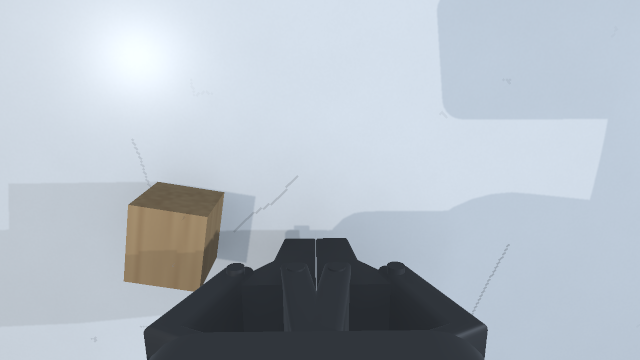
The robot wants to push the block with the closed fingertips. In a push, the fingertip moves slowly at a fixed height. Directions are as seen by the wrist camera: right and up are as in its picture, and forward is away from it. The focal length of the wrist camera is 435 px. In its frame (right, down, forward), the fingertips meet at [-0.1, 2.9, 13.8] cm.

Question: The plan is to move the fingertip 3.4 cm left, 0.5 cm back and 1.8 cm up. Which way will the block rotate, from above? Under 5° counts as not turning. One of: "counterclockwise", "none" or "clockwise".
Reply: counterclockwise
